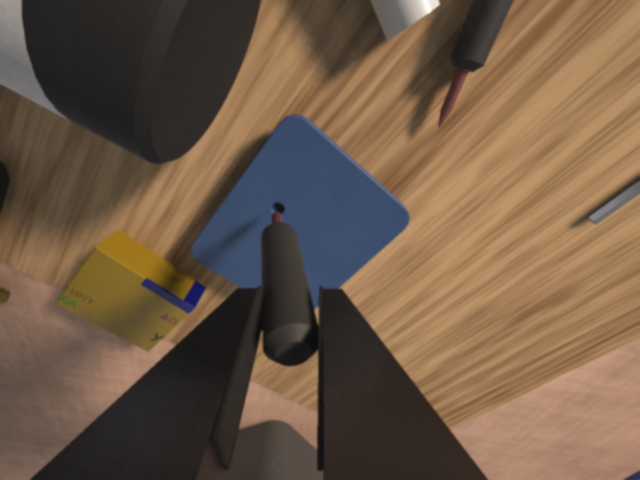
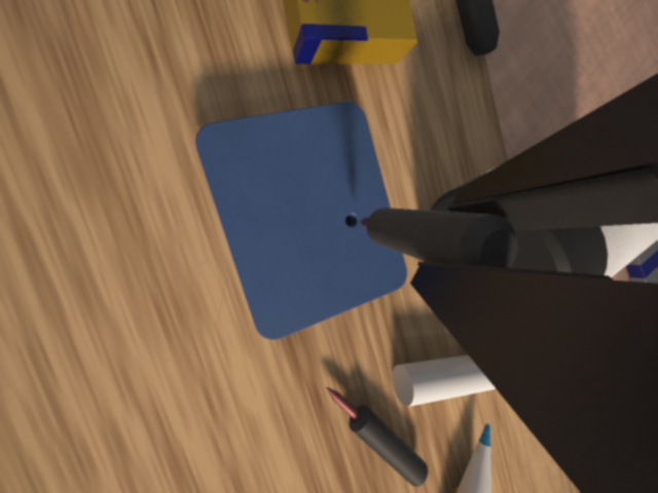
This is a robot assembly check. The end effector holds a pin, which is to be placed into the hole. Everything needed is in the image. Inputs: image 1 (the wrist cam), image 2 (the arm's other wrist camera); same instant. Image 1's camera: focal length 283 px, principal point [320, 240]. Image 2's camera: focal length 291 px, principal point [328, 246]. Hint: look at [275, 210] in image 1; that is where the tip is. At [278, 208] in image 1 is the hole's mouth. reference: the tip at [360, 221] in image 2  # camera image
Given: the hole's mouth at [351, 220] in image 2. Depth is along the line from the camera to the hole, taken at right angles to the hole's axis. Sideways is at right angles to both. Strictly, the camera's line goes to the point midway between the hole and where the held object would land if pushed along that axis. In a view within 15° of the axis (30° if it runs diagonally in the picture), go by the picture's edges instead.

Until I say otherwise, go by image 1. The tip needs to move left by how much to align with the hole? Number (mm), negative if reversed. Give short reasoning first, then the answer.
Tip at [275, 210], hole at [278, 208]
Gap along the axis ≈ 5.0 mm
Pushed straight in, it lands at [277, 205]
Its miss has a component of 1.5 px left
Scale that way ≈ 2.79 px/mm
Offset = 1.5 / 2.79 = 0.5 mm
Answer: -0.5
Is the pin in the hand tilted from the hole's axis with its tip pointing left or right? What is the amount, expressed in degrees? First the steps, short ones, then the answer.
Tip at [275, 210]
50 mm back along its center line: [288, 314]
If it were straight, that would be at [239, 317]
The difference has a component of 45.3 px right
At about 5.12 px/mm, that's 45.3 / 5.12 = 8.8 mm
Its back end leans asin(8.8 / 50) = 10° that way, so its tip points left
Answer: 10 deg left
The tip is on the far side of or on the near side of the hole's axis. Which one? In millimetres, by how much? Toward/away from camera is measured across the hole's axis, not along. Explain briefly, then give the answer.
Image 1: tip at [275, 210], hole at [278, 208]
Image 2: tip at [360, 221], hole at [351, 220]
Let g be the gap along the axis, d the offset away from image 1's camera, and s the offset to the right in image 1
s ≈ -0.5 mm
In image 1 it looks 0.9 mm out along the axis: 0.43 g + 0.9 d + 0.01 s = 0.9
In image 2 it looks 3.0 mm out along the axis: 0.41 g - 0.37 d - 0.83 s = 3.0
Solving: g = 5.0 mm, d = -1.4 mm
Answer: 1.4 mm to the near side
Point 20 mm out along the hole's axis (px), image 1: [269, 235]
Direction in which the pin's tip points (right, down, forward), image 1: [-0.18, -0.50, 0.85]
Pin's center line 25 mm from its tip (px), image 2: [393, 228]
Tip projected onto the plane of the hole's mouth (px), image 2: [354, 222]
